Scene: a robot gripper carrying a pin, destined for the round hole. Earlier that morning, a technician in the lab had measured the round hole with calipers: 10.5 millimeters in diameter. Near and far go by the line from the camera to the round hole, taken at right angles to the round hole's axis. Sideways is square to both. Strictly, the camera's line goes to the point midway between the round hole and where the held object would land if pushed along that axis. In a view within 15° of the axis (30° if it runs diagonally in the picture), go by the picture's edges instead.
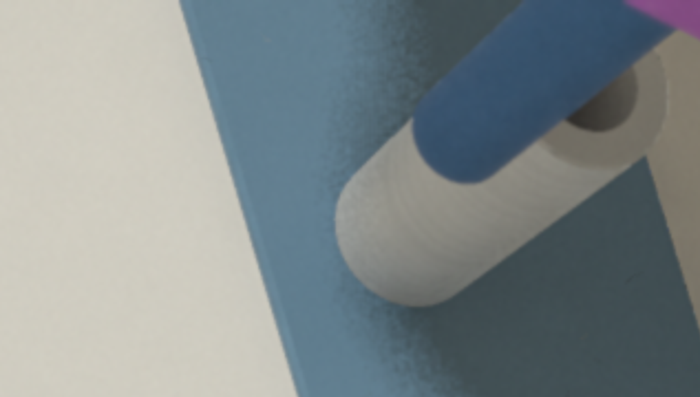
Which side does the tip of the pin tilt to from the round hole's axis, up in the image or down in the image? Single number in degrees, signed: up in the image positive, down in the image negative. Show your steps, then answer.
Tip at (460, 134)
20 mm back along its center line: (558, 49)
If it were straight, that would be at (556, 46)
The difference has a component of 3.1 px down in the image
At about 12.92 px/mm, that's 3.1 / 12.92 = 0.2 mm
Its rear end leans asin(0.2 / 20) = 1° that way, so its tip points up in the image
So: 1
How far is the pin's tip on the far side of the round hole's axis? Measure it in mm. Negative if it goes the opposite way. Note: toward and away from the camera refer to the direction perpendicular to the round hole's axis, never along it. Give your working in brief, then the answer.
Tip at (460, 134), round hole at (588, 79)
Gap along the axis ≈ 6.2 mm
Pushed straight in, it lands at (434, 158)
Its miss has a component of 168.8 px closer to the camera
Scale that way ≈ 9.15 px/mm
Offset = 168.8 / 9.15 = 18.4 mm
So: -18.4
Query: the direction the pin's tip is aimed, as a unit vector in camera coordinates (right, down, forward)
[-0.47, 0.17, 0.87]
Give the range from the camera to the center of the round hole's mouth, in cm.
19.6 cm
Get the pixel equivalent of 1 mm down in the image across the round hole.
10.7
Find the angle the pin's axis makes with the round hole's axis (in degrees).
1°
